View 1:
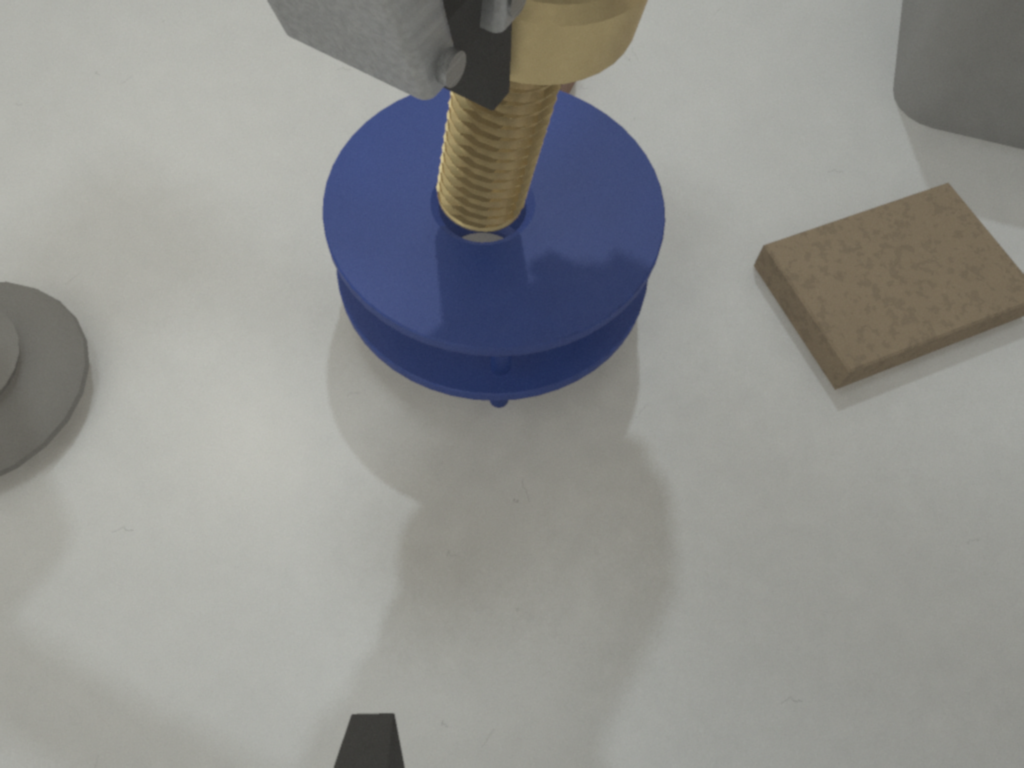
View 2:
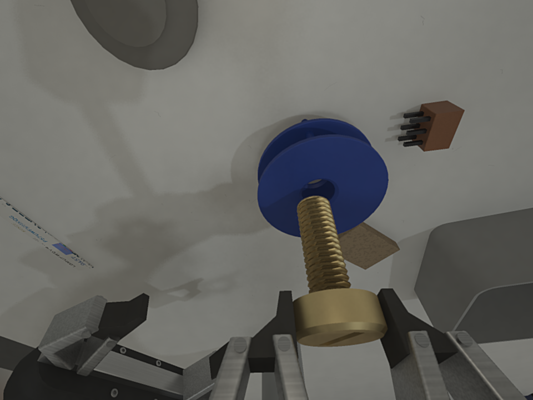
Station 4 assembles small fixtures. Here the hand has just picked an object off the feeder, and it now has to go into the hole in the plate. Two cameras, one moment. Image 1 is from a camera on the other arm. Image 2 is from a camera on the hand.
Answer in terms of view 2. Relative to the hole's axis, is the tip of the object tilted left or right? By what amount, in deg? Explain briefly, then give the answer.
Tip at [312, 205]
50 mm back along its center line: [329, 289]
If it were straight, that would be at [332, 282]
The difference has a component of 4.9 px left
At about 2.25 px/mm, that's 4.9 / 2.25 = 2.2 mm
Its back end leans asin(2.2 / 50) = 3° that way, so its tip points right
So: right, 3°
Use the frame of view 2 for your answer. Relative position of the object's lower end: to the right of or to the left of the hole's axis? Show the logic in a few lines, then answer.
Tip at [312, 205], hole at [318, 194]
Gap along the axis ≈ 8.0 mm
Pushed straight in, it lands at [310, 197]
Its miss has a component of 8.5 px left
Scale that way ≈ 1.64 px/mm
Offset = 8.5 / 1.64 = 5.2 mm
So: left
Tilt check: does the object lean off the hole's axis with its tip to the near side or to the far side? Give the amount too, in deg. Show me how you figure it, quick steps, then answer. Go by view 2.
If it were straight, the object would be seen about 44° from end-on
It's seen about 52° from end-on
Its back end leans 52 - 44 = 8° to the far side, so its tip points to the near side
So: near side, 8°
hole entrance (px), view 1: [482, 202]
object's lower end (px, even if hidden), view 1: [480, 197]
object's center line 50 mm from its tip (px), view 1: [519, 24]
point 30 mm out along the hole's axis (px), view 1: [484, 106]
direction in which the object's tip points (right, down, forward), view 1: [-0.17, 0.39, 0.90]
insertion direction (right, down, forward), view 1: [-0.04, 0.46, 0.89]
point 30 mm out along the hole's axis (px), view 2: [329, 230]
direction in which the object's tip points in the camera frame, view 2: [-0.03, -0.76, 0.65]
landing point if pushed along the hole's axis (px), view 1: [480, 220]
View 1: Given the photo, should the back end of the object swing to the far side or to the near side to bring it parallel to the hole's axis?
far side
